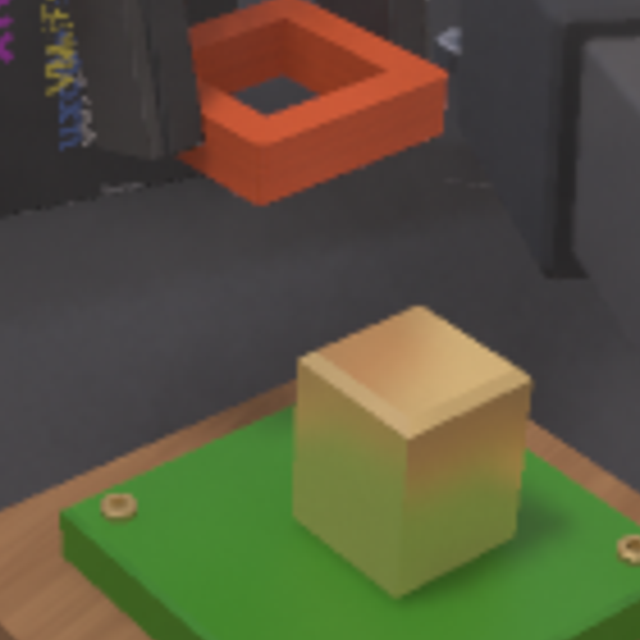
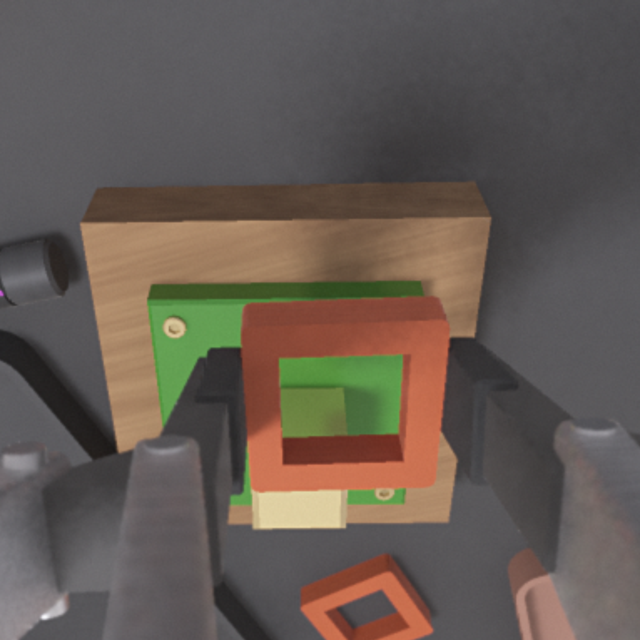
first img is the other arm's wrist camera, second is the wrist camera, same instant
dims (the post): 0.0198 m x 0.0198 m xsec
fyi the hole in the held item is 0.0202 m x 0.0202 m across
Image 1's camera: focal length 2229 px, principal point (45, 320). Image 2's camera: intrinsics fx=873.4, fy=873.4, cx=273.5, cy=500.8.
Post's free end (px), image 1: (415, 359)
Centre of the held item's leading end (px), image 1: (274, 124)
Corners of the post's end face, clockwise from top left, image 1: (315, 351), (419, 304), (516, 368), (409, 418)
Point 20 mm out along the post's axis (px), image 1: (426, 217)
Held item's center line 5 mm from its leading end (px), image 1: (275, 89)
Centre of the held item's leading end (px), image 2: (340, 385)
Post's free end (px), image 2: (299, 496)
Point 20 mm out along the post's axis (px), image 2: (300, 564)
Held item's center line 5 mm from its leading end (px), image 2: (342, 401)
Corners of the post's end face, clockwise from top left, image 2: (257, 464), (341, 463), (339, 527), (259, 527)
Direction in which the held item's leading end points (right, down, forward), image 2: [0.00, -0.62, 0.78]
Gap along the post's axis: 14.2 mm
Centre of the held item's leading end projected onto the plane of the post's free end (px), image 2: (337, 343)
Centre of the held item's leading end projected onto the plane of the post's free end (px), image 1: (271, 217)
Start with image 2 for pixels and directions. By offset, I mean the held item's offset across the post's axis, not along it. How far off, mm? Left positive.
-8.4 mm
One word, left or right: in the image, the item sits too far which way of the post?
right
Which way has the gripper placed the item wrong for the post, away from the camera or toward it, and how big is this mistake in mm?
Toward the camera, 35.4 mm.
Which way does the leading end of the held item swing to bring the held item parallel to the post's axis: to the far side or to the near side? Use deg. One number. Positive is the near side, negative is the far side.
1
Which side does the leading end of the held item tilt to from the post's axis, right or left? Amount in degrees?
1° left
